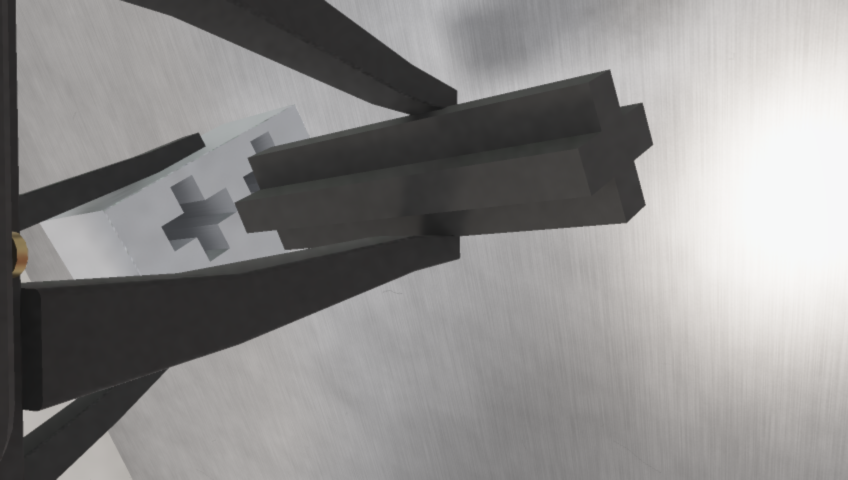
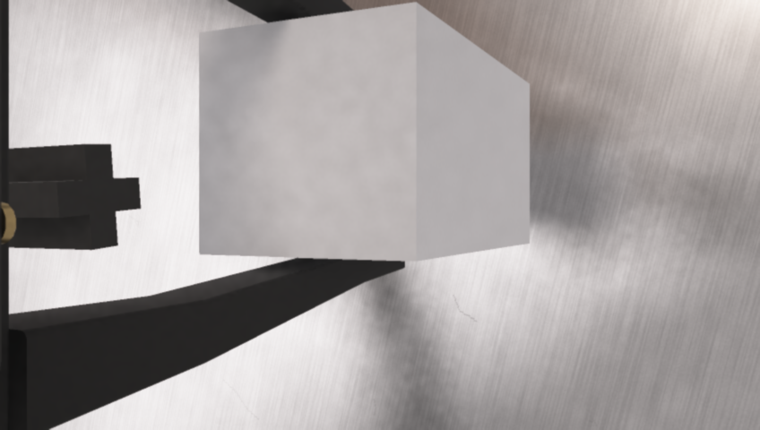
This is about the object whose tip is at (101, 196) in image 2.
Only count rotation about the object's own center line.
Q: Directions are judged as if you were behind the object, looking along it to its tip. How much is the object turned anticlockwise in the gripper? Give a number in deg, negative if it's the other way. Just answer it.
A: +24
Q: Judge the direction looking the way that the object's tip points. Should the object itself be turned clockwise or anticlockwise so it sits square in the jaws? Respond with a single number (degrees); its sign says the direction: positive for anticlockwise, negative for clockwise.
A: -24
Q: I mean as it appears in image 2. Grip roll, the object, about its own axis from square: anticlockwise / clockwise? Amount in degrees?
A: clockwise, 24°
